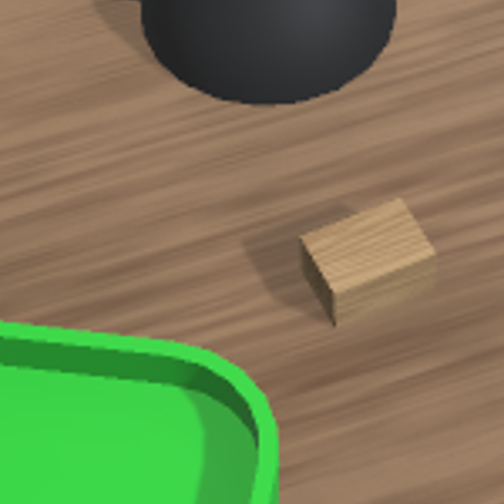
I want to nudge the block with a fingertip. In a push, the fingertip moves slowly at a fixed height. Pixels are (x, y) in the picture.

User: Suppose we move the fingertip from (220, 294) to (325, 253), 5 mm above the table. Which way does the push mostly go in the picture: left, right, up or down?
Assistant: right

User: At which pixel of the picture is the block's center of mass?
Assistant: (368, 262)

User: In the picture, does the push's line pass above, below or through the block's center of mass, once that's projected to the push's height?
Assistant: Above it

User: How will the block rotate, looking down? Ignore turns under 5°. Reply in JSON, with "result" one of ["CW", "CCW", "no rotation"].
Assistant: {"result": "CW"}
